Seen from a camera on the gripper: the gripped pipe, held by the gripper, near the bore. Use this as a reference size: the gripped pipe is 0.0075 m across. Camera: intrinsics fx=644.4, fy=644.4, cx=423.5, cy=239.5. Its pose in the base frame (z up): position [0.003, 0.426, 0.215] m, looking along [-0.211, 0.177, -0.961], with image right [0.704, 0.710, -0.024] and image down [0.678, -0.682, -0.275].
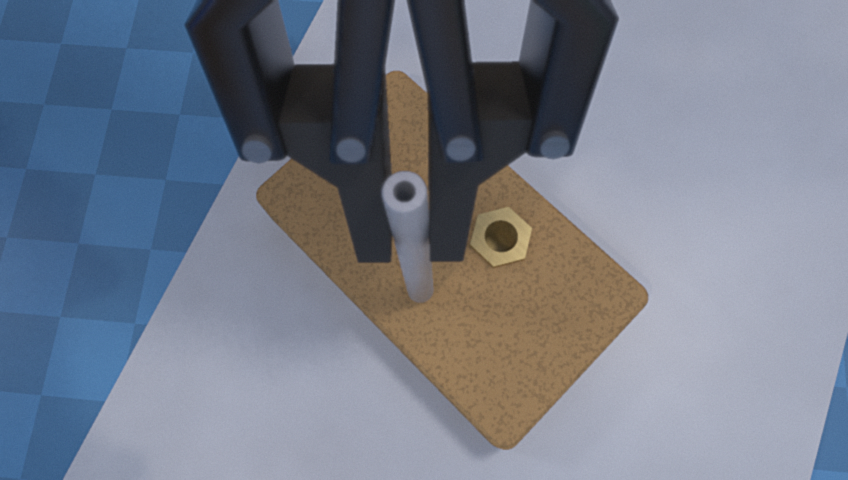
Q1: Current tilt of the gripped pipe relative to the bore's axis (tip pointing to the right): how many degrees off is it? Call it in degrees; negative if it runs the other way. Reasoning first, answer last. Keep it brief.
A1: Tip at [420, 289]
50 mm back along its center line: [413, 244]
If it were straight, that would be at [413, 243]
The difference has a component of 0.7 px to the left
At about 4.67 px/mm, that's 0.7 / 4.67 = 0.1 mm
Its top leans asin(0.1 / 50) = 0° that way
Final answer: 0
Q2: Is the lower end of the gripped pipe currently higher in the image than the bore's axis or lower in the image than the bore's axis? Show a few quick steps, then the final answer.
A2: Tip at [420, 289], bore at [501, 236]
Gap along the axis ≈ 0.2 mm
Pushed straight in, it lands at [420, 290]
Its miss has a component of 53.4 px toward the bottom of the picture
Scale that way ≈ 3.33 px/mm
Offset = 53.4 / 3.33 = 16.0 mm
Final answer: Lower
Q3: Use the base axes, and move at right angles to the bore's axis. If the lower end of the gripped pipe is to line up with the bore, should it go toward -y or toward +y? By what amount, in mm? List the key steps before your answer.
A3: Move to the right ≈ 23.8 mm, along [0.70, 0.71, 0.00]
Move toward the bottom of the picture ≈ -16.1 mm, along [0.71, -0.70, 0.00]
y: 23.8 × 0.71 + -16.1 × -0.7 = 28.2 mm
Final answer: +y, 28.2 mm
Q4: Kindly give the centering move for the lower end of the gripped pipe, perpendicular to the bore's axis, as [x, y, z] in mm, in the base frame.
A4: [5.4, 28.2, 0.0]
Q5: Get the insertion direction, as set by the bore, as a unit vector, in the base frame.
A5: [0.00, 0.00, -1.00]
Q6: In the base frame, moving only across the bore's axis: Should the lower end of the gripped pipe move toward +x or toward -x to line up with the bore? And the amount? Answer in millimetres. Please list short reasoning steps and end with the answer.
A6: Move to the right ≈ 23.8 mm, along [0.70, 0.71, 0.00]
Move toward the bottom of the picture ≈ -16.1 mm, along [0.71, -0.70, 0.00]
x: 23.8 × 0.7 + -16.1 × 0.71 = 5.2 mm
Final answer: +x, 5.2 mm
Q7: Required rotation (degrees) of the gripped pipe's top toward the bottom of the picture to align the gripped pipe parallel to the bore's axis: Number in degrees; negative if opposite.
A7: 0
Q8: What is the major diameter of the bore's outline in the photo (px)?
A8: 34 px
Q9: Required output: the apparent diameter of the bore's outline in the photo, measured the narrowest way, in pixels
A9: 32 px
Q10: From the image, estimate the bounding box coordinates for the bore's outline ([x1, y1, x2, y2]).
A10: [484, 220, 518, 252]
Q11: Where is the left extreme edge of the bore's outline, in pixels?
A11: [484, 236]
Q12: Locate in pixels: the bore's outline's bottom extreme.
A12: [501, 252]
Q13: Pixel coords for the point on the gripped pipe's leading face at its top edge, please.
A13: [420, 277]
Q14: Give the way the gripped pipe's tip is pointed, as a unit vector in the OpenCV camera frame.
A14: [0.03, 0.27, 0.96]
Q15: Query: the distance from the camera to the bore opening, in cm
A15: 19.1 cm
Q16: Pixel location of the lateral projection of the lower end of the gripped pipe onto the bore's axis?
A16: [501, 236]
